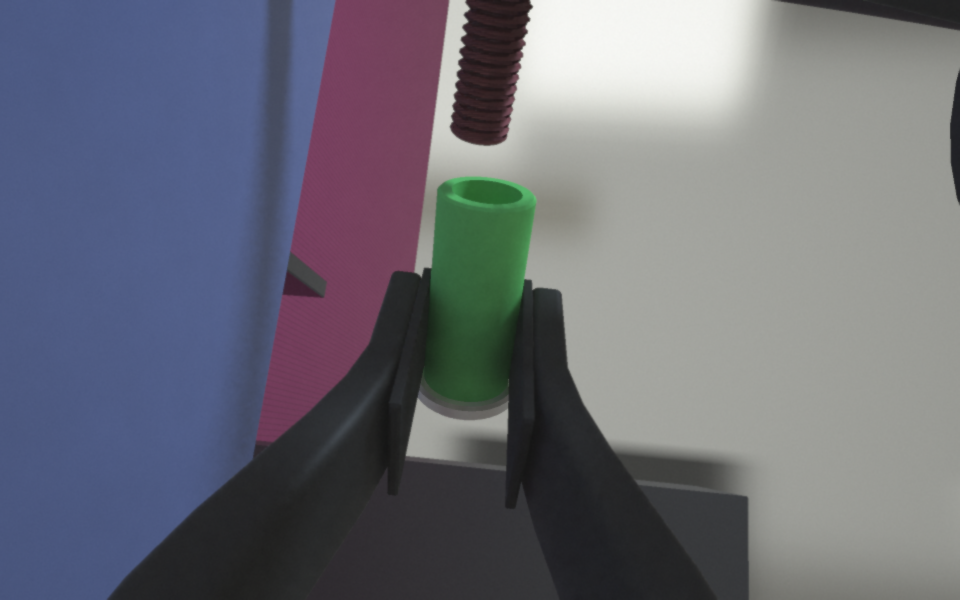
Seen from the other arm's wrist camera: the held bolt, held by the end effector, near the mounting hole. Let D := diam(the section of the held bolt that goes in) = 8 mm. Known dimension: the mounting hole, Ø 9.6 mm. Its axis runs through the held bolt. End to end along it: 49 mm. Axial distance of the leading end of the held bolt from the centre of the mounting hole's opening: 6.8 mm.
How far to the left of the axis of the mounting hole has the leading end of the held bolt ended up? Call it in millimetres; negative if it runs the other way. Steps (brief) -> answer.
Tip at [478, 133], mounting hole at [487, 191]
Gap along the axis ≈ 6.8 mm
Pushed straight in, it lands at [473, 182]
Its miss has a component of 14.6 px to the left
Scale that way ≈ 7.34 px/mm
Offset = 14.6 / 7.34 = 2.0 mm
Answer: 2.0
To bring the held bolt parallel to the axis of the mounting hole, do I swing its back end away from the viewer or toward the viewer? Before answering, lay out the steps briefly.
Tip at [478, 133]
10 mm back along its center line: [490, 57]
If it were straight, that would be at [486, 53]
The difference has a component of 1.9 px toward the viewer
At about 1.03 px/mm, that's 1.9 / 1.03 = 1.8 mm
Its back end leans asin(1.8 / 10) = 10° that way, so its tip points away from the viewer
Answer: Away
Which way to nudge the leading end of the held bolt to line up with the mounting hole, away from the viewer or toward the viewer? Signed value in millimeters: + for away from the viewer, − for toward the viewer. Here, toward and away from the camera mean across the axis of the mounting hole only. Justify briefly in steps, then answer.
Tip at [478, 133], mounting hole at [487, 191]
Gap along the axis ≈ 6.8 mm
Pushed straight in, it lands at [473, 182]
Its miss has a component of 7.1 px away from the viewer
Scale that way ≈ 2.33 px/mm
Offset = 7.1 / 2.33 = 3.0 mm
Answer: -3.0
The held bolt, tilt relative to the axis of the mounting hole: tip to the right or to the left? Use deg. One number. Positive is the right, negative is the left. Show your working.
Tip at [478, 133]
10 mm back along its center line: [490, 57]
If it were straight, that would be at [486, 53]
The difference has a component of 4.4 px to the right
At about 8.07 px/mm, that's 4.4 / 8.07 = 0.5 mm
Its back end leans asin(0.5 / 10) = 3° that way, so its tip points to the left
Answer: -3
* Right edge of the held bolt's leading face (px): [507, 138]
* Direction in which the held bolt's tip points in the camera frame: [-0.15, 0.76, 0.63]
